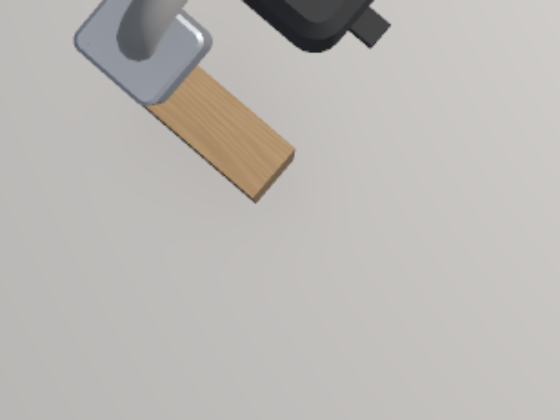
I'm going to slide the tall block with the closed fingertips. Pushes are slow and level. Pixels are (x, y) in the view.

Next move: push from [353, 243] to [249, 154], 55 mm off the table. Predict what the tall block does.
It slides along with almost no turn.
